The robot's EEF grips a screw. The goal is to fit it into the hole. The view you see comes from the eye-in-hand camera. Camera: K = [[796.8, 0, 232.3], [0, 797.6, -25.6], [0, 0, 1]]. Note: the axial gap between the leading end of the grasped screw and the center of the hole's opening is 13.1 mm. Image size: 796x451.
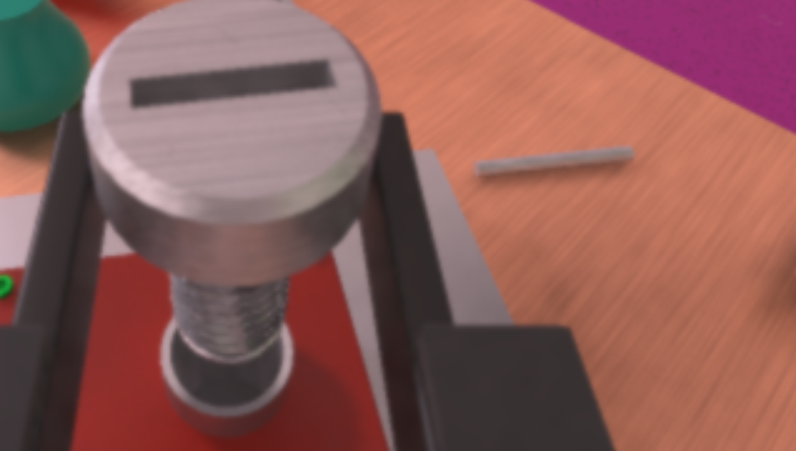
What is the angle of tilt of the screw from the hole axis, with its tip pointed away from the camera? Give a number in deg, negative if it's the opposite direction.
5
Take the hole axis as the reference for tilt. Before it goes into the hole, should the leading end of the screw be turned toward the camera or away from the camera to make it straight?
toward
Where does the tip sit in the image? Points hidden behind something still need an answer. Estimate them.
(229, 308)
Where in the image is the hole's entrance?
(226, 349)
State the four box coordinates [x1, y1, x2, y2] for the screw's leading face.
[177, 260, 281, 361]
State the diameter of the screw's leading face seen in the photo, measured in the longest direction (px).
104 px
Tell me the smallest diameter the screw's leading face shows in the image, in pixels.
100 px
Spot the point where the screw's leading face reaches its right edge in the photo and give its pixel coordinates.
(281, 308)
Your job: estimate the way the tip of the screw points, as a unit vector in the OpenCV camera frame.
[-0.01, 0.76, 0.65]
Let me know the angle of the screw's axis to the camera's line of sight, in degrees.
27 degrees
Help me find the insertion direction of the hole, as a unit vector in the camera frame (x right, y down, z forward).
[0.00, 0.82, 0.58]
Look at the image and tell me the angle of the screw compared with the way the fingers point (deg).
85 degrees
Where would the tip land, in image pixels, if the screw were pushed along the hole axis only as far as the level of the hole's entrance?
(229, 349)
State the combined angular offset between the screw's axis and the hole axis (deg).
5 degrees
